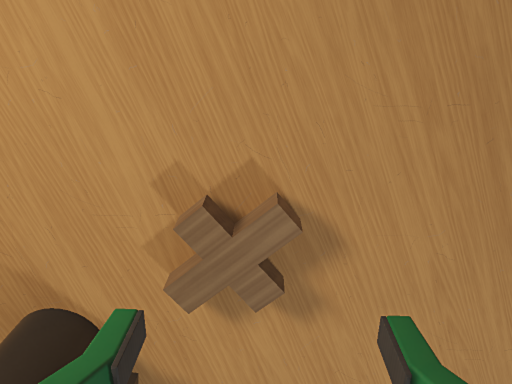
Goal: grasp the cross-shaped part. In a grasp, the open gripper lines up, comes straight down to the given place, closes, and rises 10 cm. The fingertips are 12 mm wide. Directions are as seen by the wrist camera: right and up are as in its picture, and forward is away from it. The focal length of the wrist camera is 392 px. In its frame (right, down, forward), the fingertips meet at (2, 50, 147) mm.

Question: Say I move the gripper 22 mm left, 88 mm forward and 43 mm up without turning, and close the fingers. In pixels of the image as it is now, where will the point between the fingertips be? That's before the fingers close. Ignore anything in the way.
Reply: (222, 203)

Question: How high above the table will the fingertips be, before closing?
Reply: 5 mm

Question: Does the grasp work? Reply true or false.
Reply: false

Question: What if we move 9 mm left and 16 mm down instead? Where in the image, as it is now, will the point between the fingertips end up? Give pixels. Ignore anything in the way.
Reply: (237, 368)

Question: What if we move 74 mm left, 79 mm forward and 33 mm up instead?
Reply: (131, 222)

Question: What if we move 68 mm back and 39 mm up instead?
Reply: (265, 244)

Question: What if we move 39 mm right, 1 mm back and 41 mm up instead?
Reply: (365, 217)

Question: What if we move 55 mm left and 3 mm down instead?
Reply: (112, 333)

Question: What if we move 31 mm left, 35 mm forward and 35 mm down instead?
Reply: (192, 376)

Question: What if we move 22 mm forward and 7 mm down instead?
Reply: (260, 323)
